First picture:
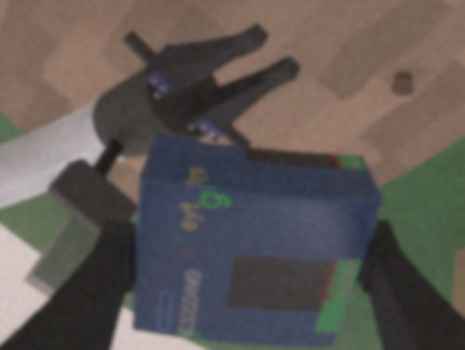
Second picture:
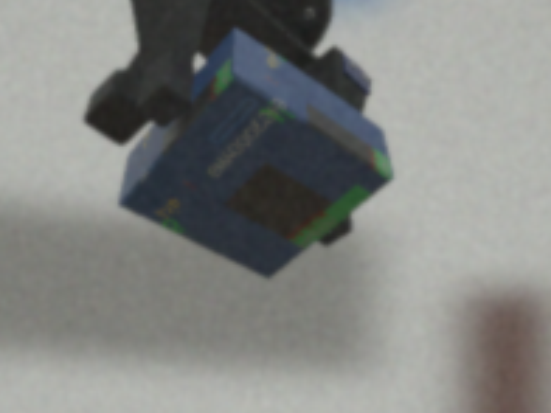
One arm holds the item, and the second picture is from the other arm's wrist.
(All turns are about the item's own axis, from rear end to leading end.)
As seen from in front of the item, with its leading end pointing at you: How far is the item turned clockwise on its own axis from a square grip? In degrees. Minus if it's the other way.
-8
